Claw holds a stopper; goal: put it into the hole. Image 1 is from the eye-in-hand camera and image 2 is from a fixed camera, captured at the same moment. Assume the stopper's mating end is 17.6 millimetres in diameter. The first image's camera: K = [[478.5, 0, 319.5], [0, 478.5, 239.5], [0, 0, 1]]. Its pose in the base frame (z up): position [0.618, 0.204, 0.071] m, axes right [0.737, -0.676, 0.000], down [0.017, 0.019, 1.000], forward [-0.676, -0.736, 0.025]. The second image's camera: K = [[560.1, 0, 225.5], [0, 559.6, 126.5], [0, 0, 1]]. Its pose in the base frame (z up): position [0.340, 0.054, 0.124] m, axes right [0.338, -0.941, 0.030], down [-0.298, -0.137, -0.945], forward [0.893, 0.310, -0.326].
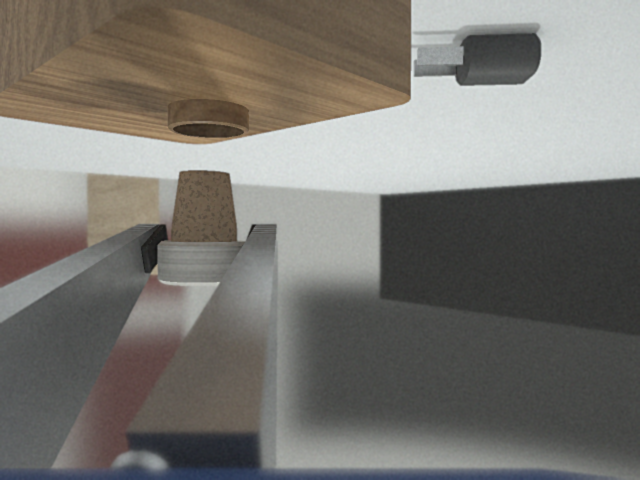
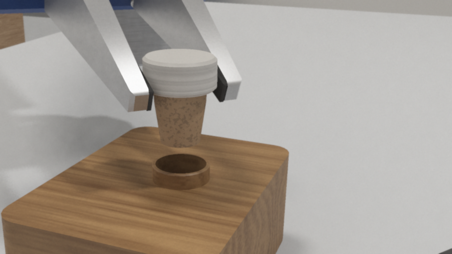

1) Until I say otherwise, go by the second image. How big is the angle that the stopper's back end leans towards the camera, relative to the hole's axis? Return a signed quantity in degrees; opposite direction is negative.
0

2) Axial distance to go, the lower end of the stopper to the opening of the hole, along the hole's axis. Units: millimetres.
10.5 mm

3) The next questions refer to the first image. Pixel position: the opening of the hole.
(209, 131)

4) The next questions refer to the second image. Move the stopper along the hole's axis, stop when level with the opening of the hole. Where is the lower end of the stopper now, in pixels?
(180, 168)

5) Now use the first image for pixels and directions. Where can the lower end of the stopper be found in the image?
(204, 172)

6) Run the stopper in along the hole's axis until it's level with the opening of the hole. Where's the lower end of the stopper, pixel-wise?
(204, 134)

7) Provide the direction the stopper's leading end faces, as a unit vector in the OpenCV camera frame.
[0.01, -1.00, -0.03]

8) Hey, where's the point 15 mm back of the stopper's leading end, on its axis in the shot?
(204, 227)

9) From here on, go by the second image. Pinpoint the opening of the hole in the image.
(181, 163)

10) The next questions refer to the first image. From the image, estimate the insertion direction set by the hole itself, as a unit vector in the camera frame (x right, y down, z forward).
[0.00, -1.00, -0.03]

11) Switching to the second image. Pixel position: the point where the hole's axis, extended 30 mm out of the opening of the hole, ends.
(181, 82)

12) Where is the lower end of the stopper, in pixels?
(180, 140)

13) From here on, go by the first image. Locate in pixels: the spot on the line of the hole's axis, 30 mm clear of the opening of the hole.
(209, 244)

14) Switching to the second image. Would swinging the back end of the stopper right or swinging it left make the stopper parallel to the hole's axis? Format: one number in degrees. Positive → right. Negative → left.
0

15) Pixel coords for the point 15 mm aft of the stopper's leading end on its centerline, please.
(180, 99)

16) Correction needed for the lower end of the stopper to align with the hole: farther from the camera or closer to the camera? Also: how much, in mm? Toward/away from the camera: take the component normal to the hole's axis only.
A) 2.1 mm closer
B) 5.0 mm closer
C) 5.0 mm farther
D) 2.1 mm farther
C

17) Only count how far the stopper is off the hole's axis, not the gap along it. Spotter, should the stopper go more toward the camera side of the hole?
No
